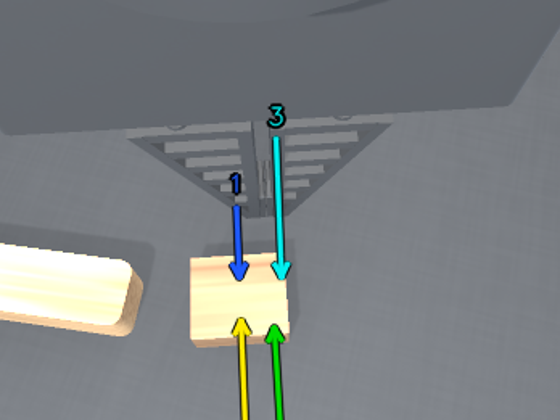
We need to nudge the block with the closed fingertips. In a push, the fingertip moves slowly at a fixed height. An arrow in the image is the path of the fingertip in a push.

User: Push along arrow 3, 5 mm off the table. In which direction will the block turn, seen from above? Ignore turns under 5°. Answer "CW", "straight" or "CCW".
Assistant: CW

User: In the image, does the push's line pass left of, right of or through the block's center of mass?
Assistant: Right of it

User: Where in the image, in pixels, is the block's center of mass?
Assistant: (240, 300)

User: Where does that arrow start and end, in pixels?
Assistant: From (276, 138) to (281, 276)
